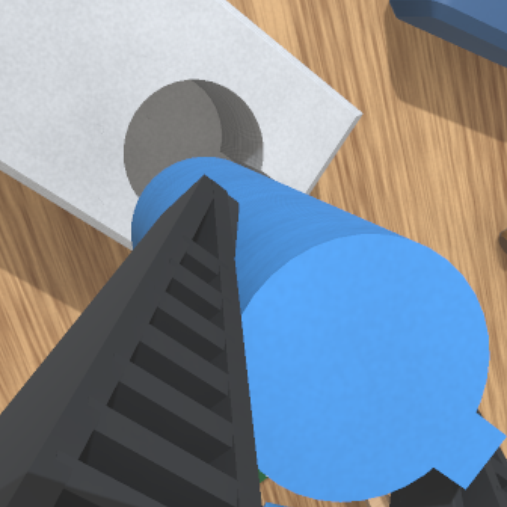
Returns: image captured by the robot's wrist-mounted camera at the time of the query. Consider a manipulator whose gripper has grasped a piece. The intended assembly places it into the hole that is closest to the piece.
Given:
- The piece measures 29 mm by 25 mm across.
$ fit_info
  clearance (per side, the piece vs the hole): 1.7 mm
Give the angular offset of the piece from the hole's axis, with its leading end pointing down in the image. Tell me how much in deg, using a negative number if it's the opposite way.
3

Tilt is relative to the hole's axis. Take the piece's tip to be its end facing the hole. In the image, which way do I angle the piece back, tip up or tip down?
Tip up

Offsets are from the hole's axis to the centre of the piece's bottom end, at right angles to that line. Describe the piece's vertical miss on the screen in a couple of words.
Too far down

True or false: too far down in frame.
True

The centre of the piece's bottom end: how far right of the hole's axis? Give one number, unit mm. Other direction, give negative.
-7

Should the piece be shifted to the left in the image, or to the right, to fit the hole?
It should be shifted to the right.

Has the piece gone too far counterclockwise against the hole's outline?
No

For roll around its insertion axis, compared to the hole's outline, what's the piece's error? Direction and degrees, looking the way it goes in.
Clockwise 3°

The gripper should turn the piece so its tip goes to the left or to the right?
So the tip goes to the left.

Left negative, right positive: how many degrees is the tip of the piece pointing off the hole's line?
5°

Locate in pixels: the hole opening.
(195, 154)

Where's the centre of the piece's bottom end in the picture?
(206, 232)

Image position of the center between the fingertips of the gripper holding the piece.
(320, 297)

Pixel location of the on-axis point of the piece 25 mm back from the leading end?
(238, 261)

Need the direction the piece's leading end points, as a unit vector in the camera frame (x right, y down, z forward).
[-0.28, -0.27, 0.92]

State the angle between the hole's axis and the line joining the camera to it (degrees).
17

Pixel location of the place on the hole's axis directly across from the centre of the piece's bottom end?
(243, 179)
